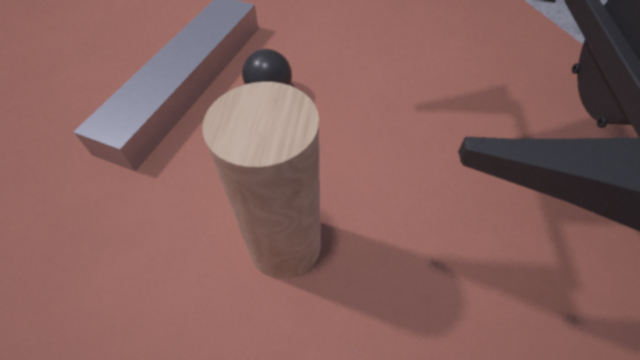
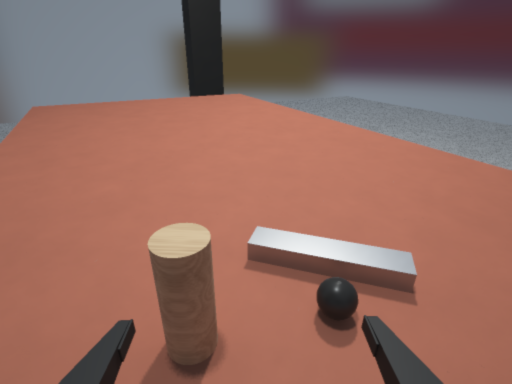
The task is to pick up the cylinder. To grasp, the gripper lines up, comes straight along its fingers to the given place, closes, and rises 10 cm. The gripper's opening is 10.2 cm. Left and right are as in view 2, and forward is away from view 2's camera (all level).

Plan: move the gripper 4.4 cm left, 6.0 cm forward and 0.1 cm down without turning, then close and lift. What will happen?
It's held firmly, and lifts cleanly.

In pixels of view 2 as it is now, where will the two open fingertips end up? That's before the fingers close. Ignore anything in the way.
(100, 245) and (262, 243)

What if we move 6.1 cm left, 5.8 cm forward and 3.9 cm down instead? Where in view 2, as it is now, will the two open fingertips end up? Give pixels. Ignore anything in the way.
(85, 293) and (236, 291)

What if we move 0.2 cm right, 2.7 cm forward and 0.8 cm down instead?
(159, 293) and (348, 290)

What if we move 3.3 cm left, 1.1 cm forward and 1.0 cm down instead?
(80, 321) and (287, 318)

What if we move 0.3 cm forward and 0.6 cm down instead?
(138, 328) and (358, 324)

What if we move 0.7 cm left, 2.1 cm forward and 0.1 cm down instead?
(137, 291) and (335, 288)

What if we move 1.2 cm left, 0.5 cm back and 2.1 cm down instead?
(113, 365) and (333, 361)
